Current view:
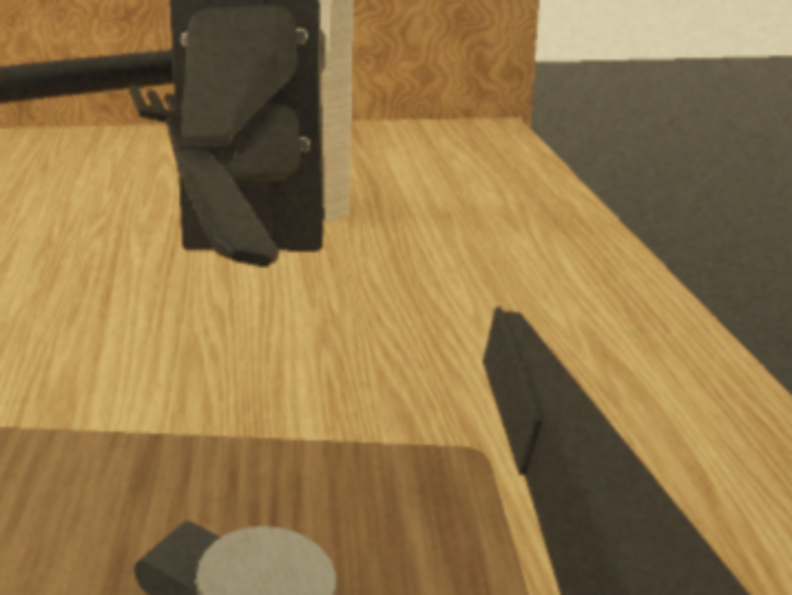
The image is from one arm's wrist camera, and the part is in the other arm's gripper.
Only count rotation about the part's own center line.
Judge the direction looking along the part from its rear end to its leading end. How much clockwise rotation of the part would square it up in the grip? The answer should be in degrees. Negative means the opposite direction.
16.4
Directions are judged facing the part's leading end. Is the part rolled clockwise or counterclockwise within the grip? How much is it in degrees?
16.4° clockwise
